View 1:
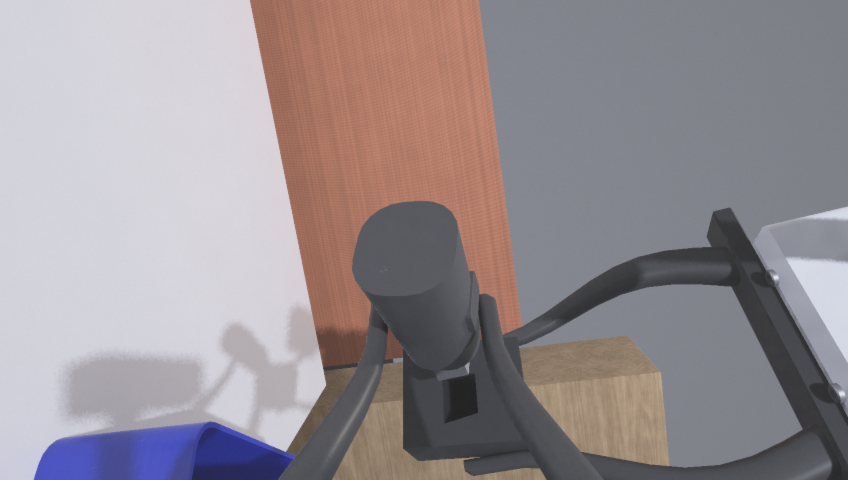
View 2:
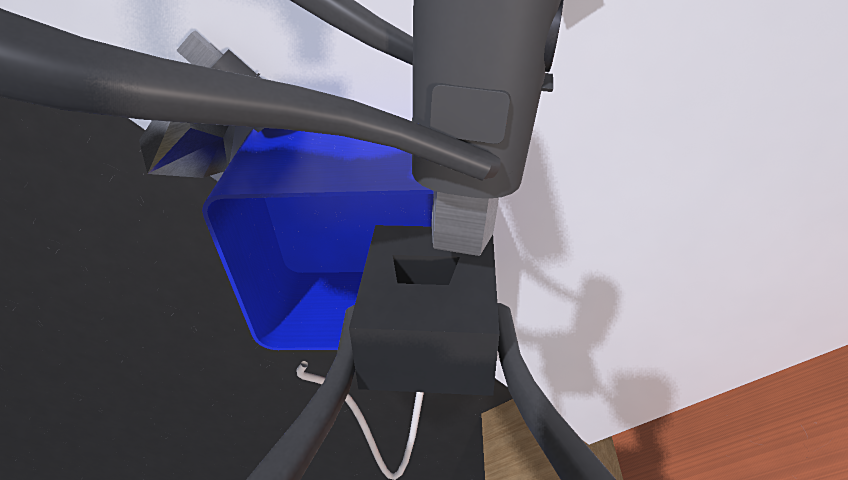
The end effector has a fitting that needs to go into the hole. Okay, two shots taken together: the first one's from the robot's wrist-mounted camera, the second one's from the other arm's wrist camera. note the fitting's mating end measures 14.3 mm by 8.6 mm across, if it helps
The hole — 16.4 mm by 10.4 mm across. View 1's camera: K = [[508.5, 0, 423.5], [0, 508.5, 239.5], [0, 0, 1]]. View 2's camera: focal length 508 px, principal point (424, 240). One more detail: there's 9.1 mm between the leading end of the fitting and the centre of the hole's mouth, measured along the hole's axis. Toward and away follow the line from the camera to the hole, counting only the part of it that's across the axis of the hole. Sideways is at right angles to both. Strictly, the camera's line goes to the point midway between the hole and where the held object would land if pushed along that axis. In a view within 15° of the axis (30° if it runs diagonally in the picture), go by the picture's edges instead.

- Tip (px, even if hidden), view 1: (455, 358)
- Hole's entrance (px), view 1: (459, 394)
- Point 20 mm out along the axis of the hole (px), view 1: (447, 373)
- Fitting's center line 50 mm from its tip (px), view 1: (413, 265)
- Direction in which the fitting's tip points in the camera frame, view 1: [0.23, 0.59, 0.77]
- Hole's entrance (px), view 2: (424, 269)
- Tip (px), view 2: (459, 241)
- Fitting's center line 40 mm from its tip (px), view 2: (480, 57)
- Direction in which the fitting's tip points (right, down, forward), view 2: [-0.05, 0.81, 0.59]
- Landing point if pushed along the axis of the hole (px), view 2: (458, 272)
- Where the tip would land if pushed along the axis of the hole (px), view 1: (460, 368)
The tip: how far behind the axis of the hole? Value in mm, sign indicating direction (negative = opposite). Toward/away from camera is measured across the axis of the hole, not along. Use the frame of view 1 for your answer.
+7.0
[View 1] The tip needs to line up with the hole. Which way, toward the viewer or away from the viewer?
Toward
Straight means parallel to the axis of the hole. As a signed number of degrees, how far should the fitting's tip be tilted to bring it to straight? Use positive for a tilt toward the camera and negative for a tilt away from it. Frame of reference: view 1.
-4°
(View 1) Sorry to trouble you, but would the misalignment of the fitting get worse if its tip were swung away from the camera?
No
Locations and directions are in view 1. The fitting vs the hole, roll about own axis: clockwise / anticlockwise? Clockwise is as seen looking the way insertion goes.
Clockwise
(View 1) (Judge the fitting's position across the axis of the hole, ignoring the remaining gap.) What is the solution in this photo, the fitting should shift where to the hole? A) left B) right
A
